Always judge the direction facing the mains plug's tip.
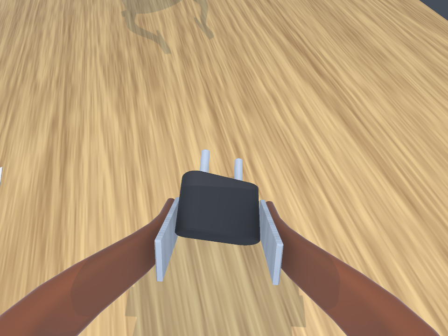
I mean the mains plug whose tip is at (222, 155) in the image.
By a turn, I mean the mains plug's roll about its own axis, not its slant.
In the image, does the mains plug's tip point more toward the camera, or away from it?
away
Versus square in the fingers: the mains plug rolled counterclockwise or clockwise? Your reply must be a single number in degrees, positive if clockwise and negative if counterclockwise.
-22.5
